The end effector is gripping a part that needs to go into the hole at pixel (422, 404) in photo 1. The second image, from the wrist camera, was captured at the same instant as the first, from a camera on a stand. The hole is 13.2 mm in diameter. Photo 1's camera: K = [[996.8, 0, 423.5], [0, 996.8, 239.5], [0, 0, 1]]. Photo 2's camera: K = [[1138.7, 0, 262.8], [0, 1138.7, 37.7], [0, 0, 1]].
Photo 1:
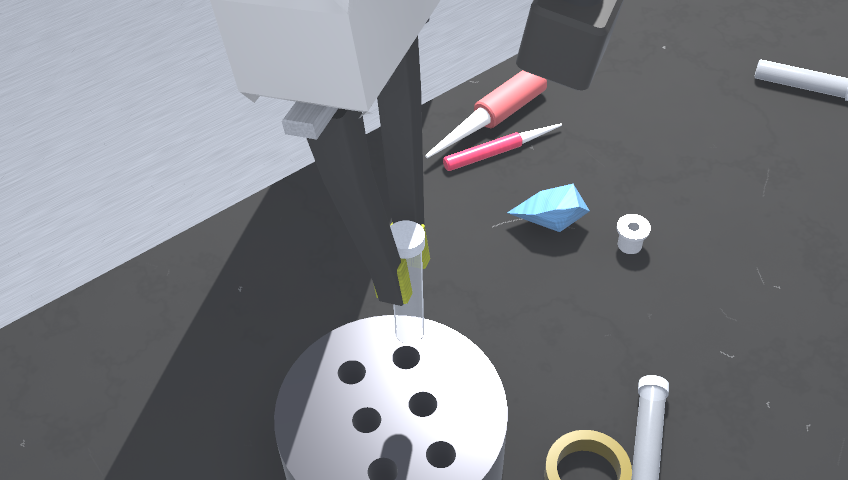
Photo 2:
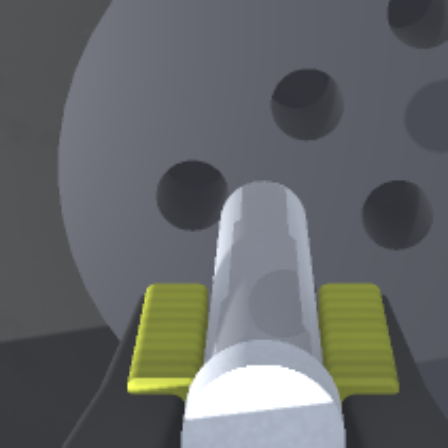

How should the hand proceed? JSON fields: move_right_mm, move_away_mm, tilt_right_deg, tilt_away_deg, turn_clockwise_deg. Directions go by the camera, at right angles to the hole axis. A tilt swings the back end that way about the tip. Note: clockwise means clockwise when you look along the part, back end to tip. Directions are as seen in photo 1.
{"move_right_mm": 4.5, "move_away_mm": -12.3, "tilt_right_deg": 0, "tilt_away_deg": -2, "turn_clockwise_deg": 0}
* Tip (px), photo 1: [409, 333]
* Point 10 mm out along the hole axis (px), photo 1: [422, 392]
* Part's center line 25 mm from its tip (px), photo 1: [408, 297]
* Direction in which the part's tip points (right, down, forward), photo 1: [0.02, 0.67, 0.74]
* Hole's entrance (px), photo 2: [307, 104]
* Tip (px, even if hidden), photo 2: [263, 220]
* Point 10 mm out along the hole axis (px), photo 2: [312, 116]
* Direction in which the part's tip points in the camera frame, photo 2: [0.00, -0.16, 0.99]
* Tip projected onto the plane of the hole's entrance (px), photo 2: [254, 154]
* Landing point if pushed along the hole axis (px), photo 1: [412, 381]
